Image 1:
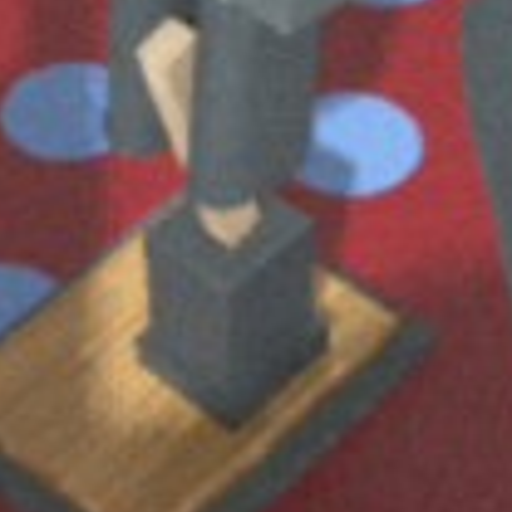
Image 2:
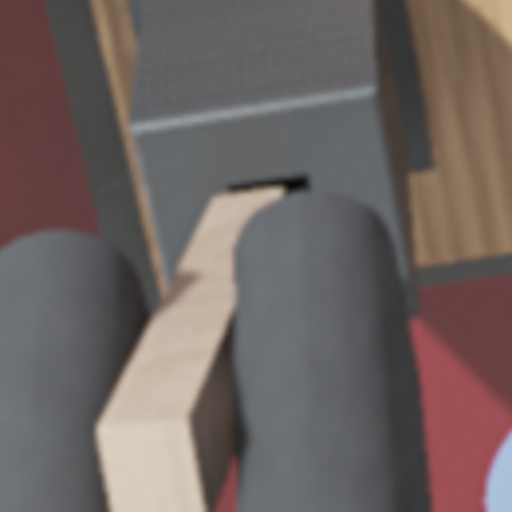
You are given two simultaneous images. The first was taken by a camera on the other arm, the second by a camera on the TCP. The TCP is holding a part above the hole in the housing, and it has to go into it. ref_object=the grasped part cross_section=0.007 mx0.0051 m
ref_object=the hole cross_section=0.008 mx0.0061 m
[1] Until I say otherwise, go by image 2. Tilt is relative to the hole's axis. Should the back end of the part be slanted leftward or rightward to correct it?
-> It should be slanted rightward.
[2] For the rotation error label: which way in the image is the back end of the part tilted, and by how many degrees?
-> Left, 5.9°
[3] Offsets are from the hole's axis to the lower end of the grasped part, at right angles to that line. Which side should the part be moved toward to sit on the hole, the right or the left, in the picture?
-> right
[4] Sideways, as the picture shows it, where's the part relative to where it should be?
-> Too far left
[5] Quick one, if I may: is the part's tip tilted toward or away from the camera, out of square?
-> Away
